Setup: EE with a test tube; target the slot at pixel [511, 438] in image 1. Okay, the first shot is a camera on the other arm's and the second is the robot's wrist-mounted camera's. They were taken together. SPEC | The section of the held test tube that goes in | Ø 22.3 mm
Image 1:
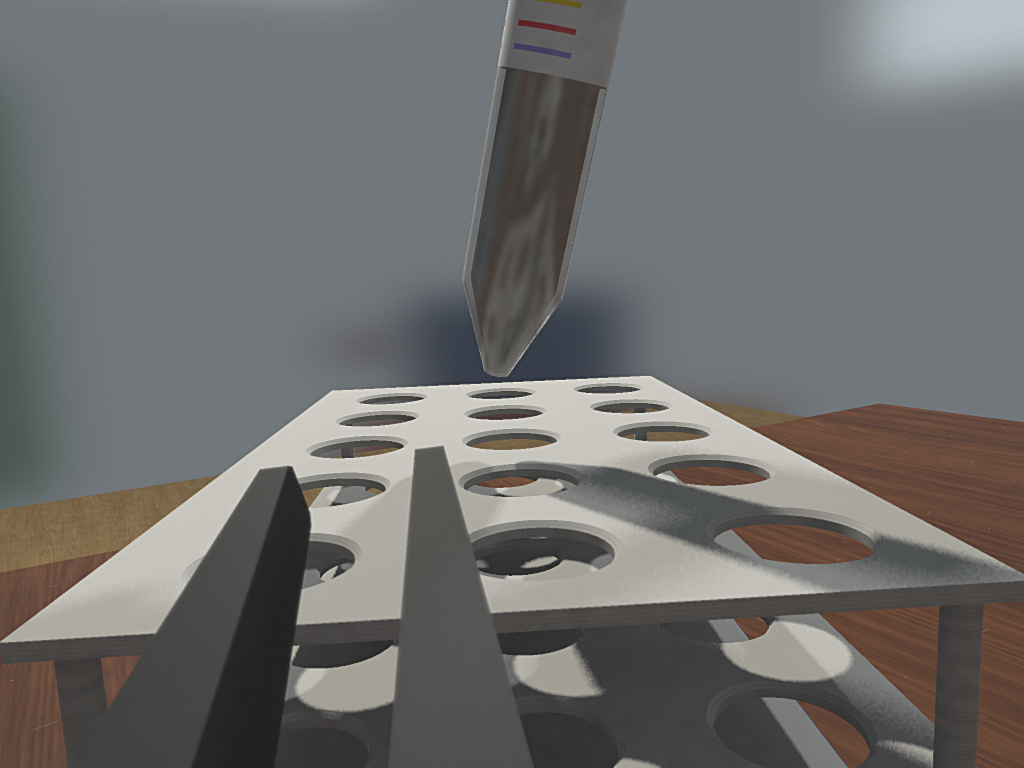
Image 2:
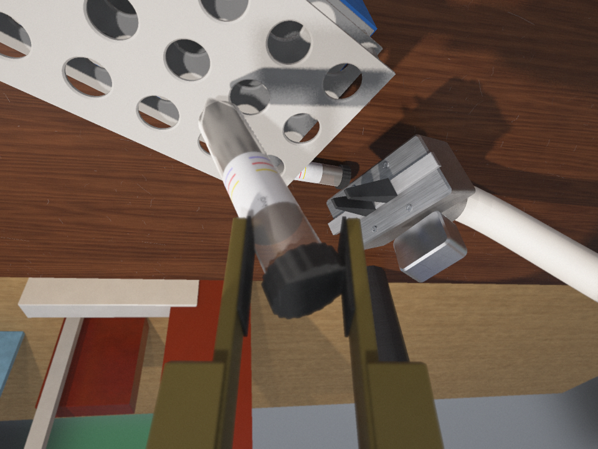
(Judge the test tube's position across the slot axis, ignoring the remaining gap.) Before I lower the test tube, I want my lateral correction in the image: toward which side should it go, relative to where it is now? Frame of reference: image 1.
The right.

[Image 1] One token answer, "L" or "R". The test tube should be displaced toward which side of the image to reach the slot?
R

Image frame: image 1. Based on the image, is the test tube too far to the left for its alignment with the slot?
Yes

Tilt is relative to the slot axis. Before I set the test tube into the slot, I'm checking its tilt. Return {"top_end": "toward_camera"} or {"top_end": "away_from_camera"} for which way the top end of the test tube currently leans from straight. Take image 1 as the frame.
{"top_end": "toward_camera"}

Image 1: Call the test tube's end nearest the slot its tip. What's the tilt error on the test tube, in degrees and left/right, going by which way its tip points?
12.8° left

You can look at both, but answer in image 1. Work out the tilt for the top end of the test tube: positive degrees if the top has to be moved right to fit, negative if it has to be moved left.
-12.8°

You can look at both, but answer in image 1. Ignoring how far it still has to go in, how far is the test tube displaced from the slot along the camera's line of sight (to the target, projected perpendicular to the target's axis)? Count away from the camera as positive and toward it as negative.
-16 mm
